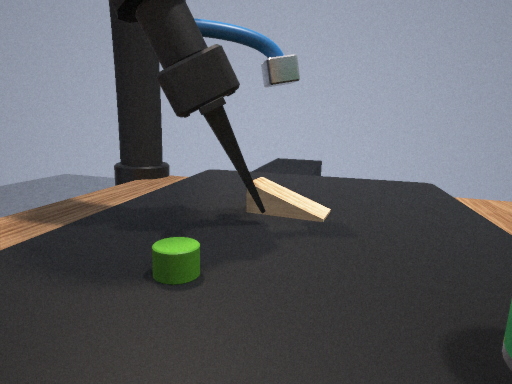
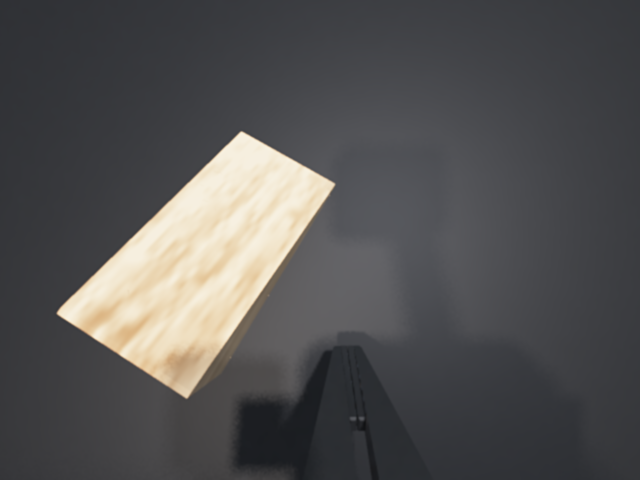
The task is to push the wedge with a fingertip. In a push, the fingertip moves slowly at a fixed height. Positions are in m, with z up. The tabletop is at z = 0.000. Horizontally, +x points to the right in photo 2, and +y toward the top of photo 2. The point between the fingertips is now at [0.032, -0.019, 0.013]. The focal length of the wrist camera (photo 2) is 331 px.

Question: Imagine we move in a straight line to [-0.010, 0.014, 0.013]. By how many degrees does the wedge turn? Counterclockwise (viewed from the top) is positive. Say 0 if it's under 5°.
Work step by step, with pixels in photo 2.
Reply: The push goes from [346, 350] to [229, 254].
In photo 2, it goes mostly left.
The center of mass is at [207, 268].
The push's line passes above the center of mass.
Pushing left, above the center of mass, turns it counterclockwise.
Answer: 17

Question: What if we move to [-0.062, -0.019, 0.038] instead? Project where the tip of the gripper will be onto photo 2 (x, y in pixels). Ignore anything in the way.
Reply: [2, 364]
